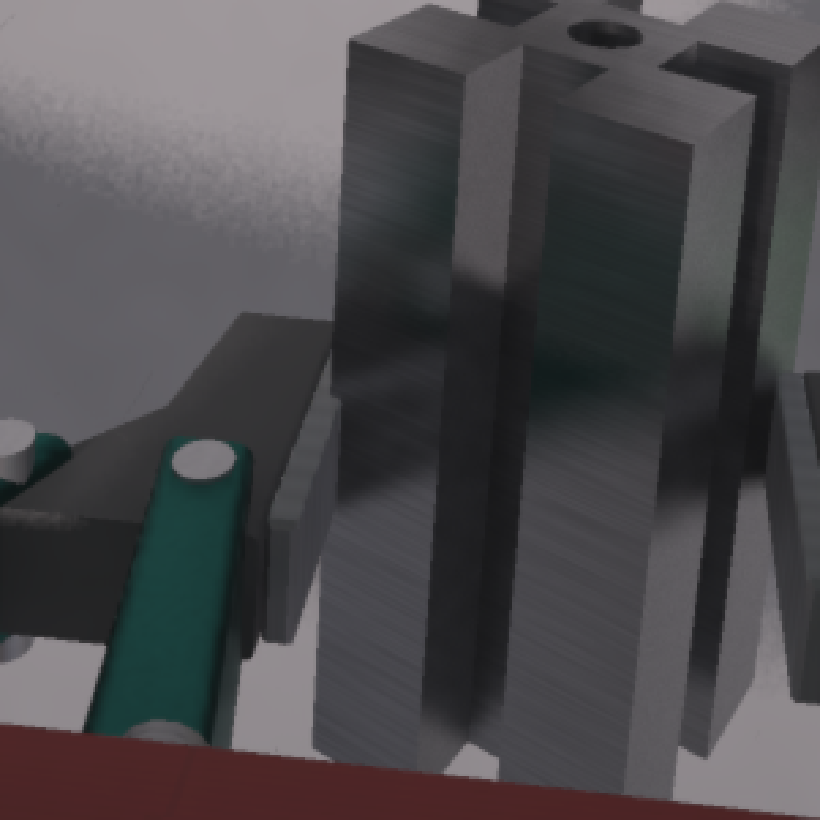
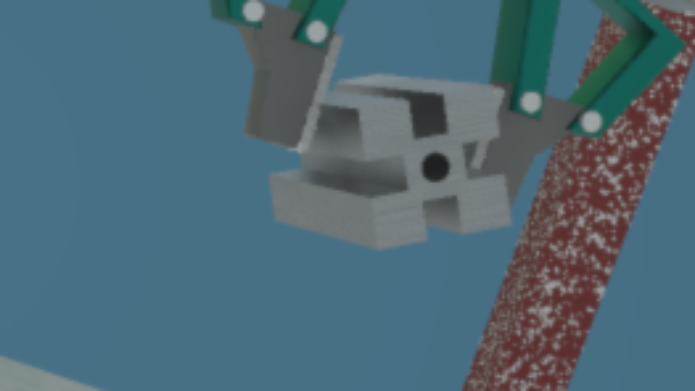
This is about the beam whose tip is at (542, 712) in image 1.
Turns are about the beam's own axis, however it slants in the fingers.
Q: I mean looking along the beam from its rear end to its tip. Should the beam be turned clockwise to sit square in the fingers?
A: no
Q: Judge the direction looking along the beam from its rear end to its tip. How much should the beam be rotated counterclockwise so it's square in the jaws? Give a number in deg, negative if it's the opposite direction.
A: +26.6
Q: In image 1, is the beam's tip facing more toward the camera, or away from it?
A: away
